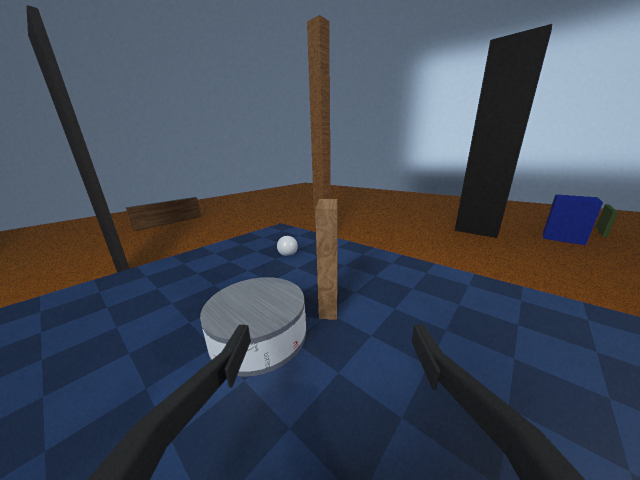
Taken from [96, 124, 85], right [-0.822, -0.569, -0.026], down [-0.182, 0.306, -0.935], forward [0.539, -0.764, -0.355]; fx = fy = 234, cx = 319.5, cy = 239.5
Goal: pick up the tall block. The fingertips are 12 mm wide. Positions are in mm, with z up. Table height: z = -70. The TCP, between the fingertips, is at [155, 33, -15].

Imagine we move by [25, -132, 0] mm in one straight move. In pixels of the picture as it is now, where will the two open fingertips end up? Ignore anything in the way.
[331, 249] and [420, 248]

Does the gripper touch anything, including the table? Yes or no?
Yes
